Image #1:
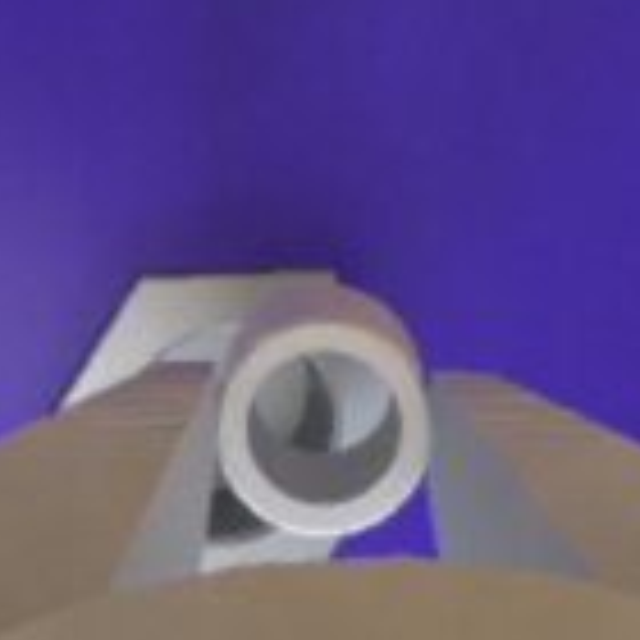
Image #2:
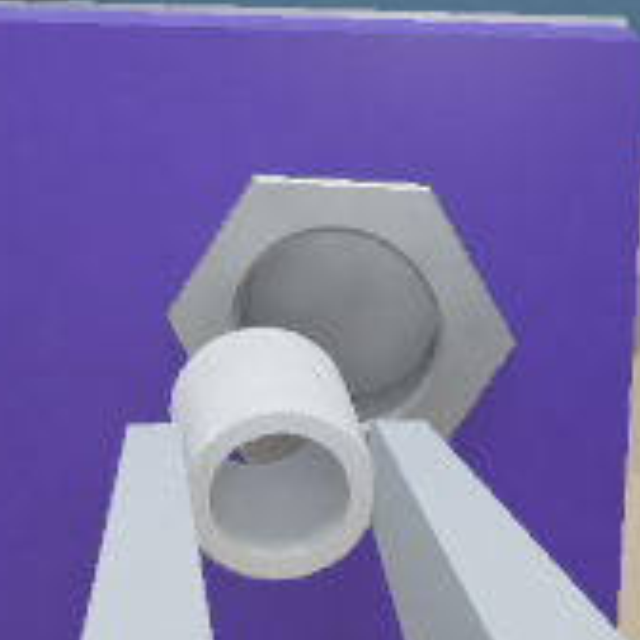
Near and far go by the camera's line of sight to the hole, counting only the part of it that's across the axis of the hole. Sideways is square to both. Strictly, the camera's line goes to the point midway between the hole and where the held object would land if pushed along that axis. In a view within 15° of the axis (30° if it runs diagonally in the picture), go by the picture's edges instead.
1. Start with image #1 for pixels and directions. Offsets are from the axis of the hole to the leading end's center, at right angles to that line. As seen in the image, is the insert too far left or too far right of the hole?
Too far right
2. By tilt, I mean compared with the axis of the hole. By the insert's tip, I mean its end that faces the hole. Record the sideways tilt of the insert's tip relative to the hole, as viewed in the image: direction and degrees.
Right, 8.1°
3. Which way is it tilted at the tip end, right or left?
right
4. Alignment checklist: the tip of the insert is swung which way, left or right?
right
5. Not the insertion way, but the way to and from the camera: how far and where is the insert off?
3.0 mm too close to the camera
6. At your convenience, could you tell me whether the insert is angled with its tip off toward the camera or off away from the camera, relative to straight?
Away
